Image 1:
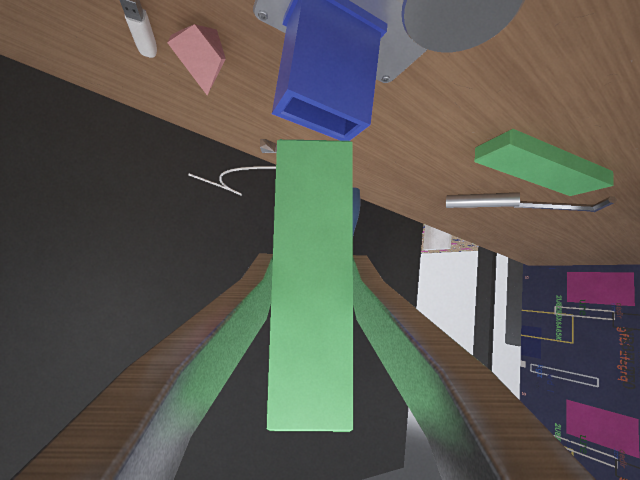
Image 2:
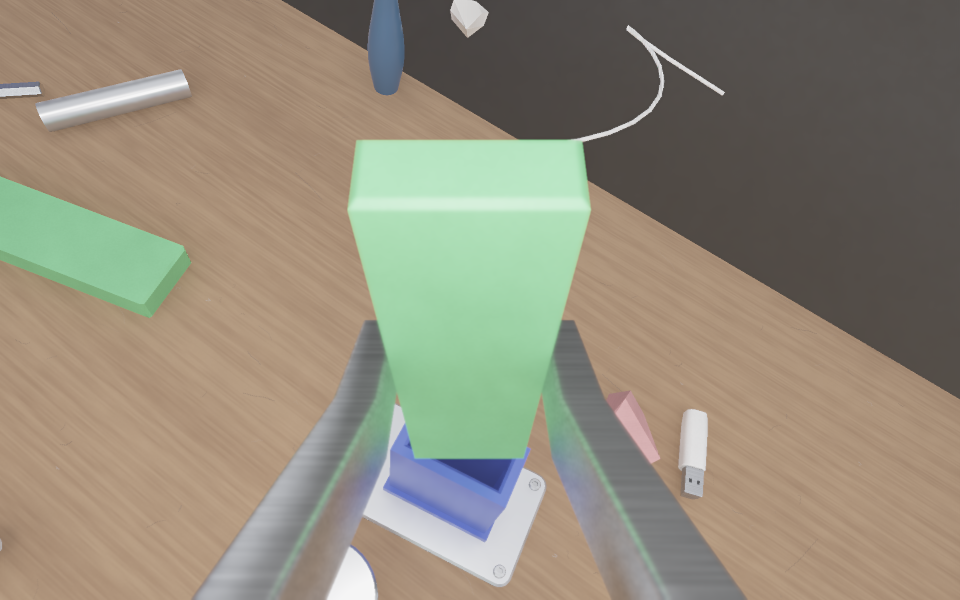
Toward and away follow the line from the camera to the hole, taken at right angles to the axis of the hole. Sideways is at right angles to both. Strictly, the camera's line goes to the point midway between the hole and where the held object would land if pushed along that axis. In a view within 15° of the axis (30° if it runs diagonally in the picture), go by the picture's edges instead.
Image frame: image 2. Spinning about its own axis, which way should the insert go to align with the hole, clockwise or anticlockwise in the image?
It should go clockwise.
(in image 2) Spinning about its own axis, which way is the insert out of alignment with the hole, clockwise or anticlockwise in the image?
It's out anticlockwise.
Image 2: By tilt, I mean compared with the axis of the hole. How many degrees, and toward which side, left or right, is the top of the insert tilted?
7 degrees, left
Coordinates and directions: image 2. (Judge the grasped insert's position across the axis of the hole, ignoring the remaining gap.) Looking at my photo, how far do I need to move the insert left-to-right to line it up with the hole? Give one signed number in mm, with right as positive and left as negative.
-1 mm
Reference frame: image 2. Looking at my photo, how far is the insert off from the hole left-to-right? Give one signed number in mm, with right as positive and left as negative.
+1 mm
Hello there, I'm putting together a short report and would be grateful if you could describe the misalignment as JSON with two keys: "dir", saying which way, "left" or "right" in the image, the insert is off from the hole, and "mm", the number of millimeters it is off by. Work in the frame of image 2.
{"dir": "right", "mm": 1}
